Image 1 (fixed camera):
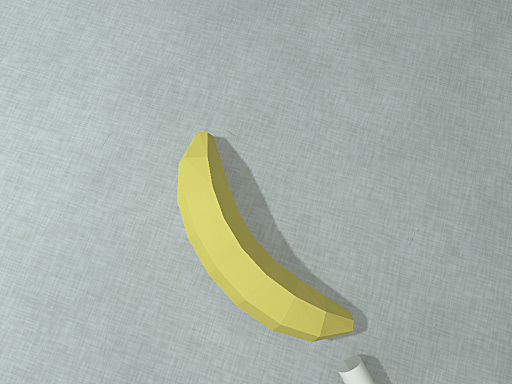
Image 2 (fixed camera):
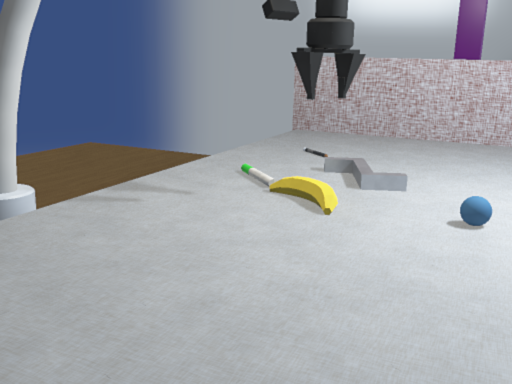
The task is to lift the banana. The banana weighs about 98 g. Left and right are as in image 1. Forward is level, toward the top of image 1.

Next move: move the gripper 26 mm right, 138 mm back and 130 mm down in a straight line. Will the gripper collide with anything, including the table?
No.
